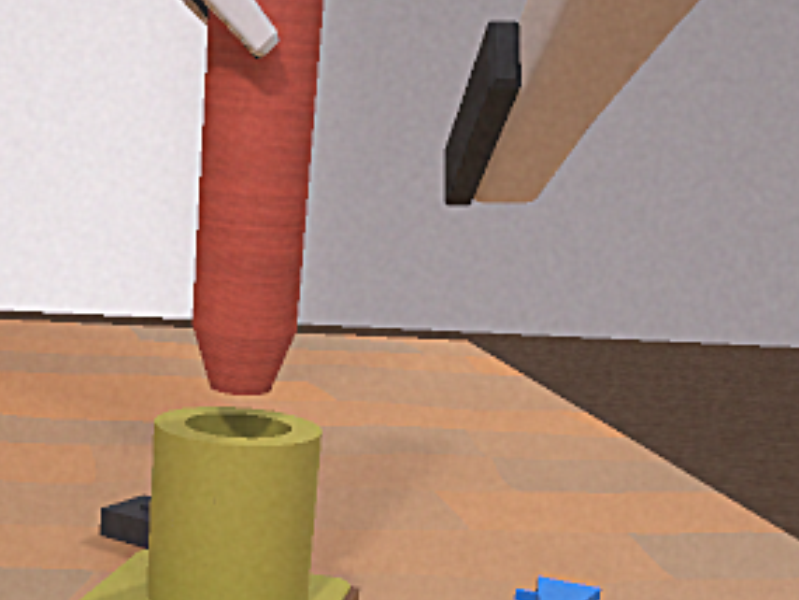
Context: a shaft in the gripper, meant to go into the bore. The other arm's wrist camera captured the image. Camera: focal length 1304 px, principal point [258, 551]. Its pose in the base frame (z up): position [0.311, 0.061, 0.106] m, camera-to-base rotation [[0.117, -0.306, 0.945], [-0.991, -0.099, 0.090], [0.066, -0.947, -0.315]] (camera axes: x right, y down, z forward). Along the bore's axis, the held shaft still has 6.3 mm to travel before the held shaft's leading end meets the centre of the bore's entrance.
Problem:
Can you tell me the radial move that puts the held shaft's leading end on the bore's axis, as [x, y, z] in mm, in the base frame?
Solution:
[-5.4, -0.7, 0.0]

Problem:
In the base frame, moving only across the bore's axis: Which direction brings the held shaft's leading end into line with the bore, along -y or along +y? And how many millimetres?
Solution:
-y, 0.7 mm

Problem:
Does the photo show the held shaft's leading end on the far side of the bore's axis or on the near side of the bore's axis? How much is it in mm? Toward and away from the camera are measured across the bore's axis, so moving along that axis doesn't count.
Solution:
Unclear from this view: somewhere between 1.0 mm to the near side and 10.0 mm to the far side. I'd look again from closer, or from another side.

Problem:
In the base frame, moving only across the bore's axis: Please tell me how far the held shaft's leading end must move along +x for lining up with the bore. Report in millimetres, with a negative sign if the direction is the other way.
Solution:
-5.4

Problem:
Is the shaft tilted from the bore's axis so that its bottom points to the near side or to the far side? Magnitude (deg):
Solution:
Far side, 2.2°
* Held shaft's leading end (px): [240, 388]
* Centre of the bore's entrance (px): [238, 425]
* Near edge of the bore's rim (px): [237, 437]
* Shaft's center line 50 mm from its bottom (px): [258, 126]
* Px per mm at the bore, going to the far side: 1.1
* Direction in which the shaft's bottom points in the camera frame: [-0.07, 0.93, 0.35]
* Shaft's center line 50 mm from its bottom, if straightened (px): [256, 125]
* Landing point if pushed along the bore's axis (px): [238, 419]
